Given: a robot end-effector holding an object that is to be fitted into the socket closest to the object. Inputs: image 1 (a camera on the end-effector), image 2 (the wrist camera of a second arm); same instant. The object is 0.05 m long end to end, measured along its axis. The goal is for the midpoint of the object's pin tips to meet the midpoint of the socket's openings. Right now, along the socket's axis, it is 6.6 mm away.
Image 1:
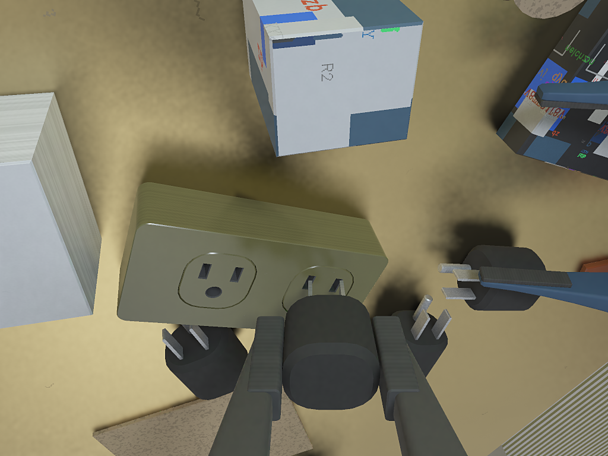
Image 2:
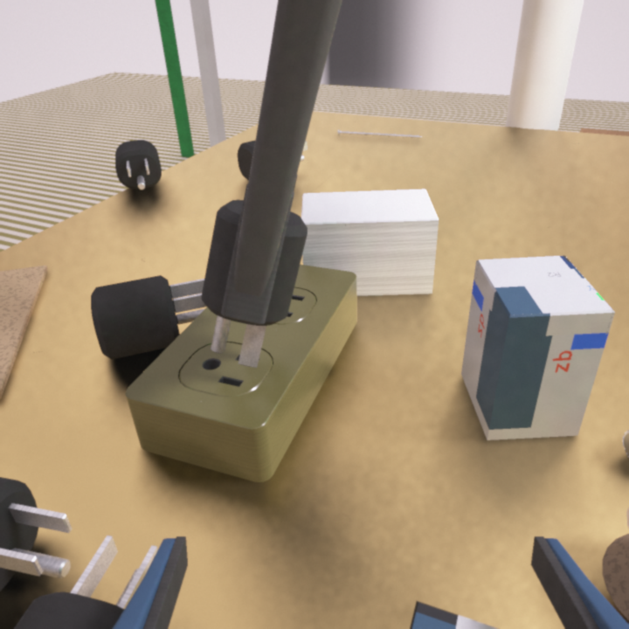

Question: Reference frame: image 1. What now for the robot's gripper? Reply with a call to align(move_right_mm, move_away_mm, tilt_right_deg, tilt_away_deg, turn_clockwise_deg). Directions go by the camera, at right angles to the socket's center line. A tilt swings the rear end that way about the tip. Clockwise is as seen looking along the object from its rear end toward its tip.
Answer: align(-2.3, 3.4, 8, 19, 20)
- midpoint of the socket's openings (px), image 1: [317, 292]
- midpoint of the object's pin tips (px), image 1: [325, 297]
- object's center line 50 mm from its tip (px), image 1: [331, 382]
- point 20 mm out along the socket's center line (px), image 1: [329, 329]
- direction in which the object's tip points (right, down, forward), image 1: [0.00, -0.43, 0.90]
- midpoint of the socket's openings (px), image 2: [226, 367]
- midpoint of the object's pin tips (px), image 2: [234, 354]
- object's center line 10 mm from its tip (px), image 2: [240, 328]
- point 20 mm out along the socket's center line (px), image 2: [218, 319]
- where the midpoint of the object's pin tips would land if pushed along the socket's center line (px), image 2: [236, 369]
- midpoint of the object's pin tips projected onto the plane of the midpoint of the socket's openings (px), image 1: [321, 285]
